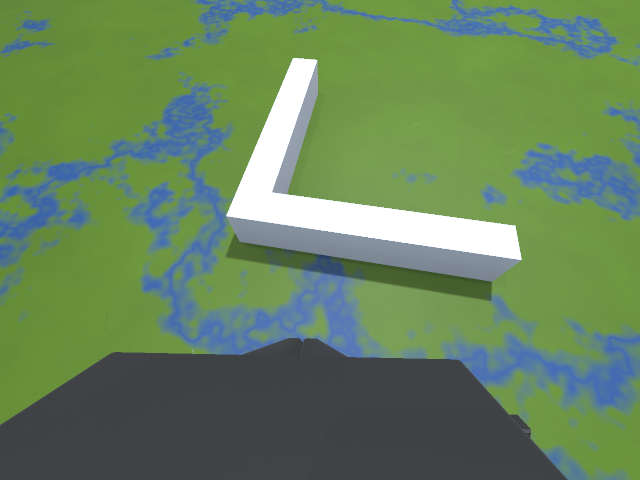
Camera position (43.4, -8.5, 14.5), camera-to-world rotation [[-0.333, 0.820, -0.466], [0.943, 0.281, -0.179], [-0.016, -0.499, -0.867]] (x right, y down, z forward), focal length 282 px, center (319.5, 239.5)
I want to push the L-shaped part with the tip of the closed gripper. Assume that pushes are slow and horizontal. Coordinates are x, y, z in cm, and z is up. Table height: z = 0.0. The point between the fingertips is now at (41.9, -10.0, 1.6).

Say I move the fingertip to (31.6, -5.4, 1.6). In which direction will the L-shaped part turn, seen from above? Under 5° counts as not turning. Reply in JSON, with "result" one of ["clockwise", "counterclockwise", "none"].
{"result": "counterclockwise"}
